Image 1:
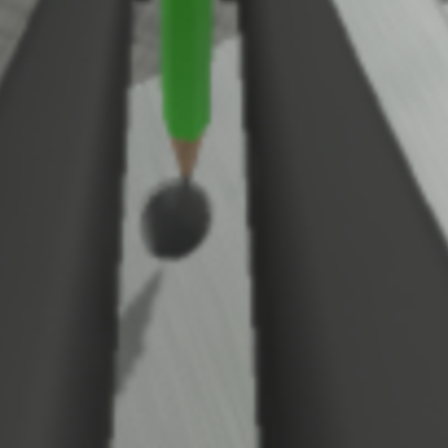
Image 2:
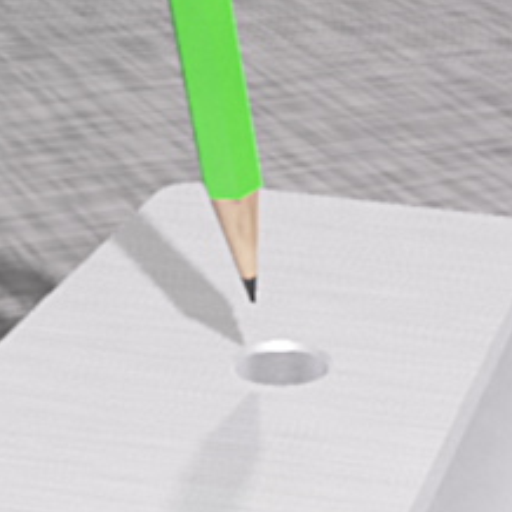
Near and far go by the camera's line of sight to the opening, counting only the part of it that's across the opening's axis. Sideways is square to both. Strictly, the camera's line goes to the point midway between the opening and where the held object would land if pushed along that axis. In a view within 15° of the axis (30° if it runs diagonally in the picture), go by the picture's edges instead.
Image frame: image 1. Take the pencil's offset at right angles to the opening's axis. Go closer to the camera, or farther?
Farther.

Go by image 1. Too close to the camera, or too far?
Too close.

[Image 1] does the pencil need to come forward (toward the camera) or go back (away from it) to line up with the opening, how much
back, 2.7 mm

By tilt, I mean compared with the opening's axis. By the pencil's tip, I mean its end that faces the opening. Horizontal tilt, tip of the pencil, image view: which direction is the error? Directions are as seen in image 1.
Left

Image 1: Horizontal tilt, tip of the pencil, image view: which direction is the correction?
Right

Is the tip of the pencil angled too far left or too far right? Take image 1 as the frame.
Too far left

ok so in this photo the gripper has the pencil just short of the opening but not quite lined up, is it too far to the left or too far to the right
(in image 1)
too far to the right

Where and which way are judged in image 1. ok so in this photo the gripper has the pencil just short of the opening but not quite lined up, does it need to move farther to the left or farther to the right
farther to the left

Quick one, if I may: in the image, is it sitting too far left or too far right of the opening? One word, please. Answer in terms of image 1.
right

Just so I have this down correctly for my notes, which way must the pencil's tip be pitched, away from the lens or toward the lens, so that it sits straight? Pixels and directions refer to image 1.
Toward

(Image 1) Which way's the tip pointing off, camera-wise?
Away from the camera.
